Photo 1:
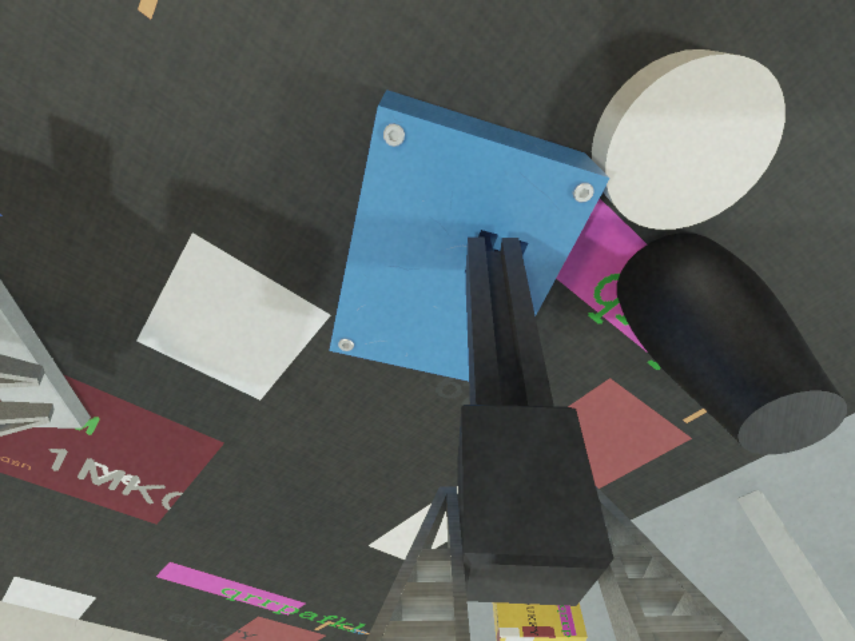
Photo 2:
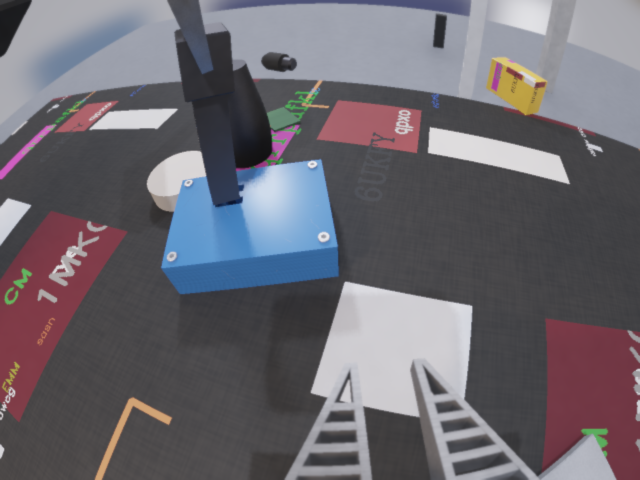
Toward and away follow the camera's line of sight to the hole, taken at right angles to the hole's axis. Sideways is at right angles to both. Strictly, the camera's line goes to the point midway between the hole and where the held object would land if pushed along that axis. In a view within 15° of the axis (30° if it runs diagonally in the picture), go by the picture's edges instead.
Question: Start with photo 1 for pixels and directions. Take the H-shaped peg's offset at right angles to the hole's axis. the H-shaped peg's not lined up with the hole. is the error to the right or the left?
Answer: to the left
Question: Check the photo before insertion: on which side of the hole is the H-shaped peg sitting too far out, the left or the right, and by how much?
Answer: The left, 1 mm
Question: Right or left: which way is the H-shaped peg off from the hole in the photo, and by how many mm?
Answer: Left, 1 mm
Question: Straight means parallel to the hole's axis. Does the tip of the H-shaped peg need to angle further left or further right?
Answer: Further left
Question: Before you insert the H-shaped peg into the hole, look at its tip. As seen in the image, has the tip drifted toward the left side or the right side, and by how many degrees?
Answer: The right side, 3 degrees
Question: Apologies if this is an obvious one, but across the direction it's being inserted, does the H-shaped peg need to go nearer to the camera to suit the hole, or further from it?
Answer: further
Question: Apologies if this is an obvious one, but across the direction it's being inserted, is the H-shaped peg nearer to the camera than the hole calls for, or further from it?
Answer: nearer
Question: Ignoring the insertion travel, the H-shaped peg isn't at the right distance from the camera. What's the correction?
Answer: Move it farther from the camera.
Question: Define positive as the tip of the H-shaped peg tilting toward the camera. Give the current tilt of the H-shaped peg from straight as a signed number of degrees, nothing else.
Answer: 6
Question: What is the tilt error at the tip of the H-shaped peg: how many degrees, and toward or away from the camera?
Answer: 6° toward the camera
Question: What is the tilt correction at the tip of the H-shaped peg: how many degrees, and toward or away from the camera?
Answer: 6° away from the camera
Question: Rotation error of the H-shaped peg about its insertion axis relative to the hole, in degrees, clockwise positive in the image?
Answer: -17
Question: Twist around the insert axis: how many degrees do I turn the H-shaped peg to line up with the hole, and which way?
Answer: 17°, clockwise
